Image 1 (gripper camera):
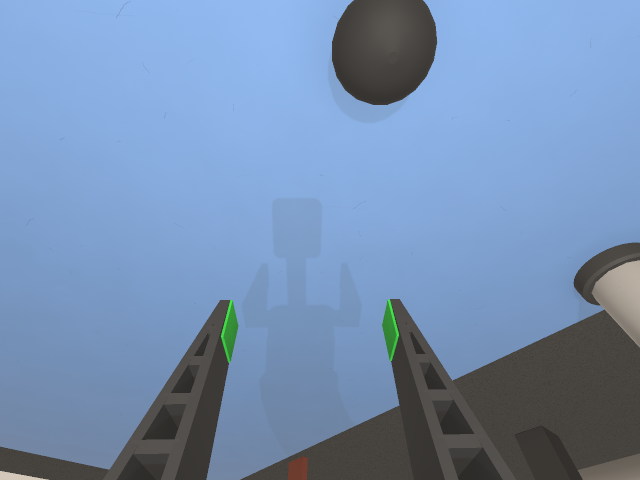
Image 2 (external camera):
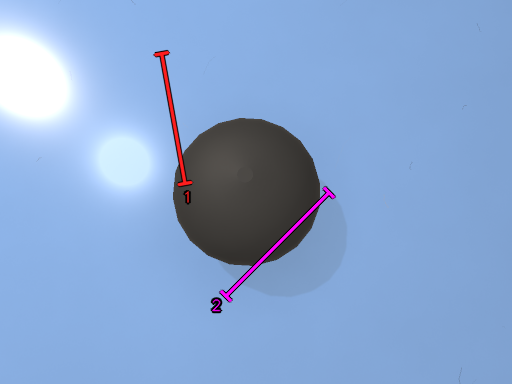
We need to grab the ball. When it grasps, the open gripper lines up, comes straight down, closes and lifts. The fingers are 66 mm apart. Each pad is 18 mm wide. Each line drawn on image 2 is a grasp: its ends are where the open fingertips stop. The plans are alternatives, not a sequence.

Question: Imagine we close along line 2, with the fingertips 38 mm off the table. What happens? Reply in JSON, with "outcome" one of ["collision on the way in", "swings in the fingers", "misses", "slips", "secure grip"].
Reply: {"outcome": "collision on the way in"}

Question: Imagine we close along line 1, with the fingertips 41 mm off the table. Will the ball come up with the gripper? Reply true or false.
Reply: false

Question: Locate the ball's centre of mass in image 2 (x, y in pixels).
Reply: [246, 192]
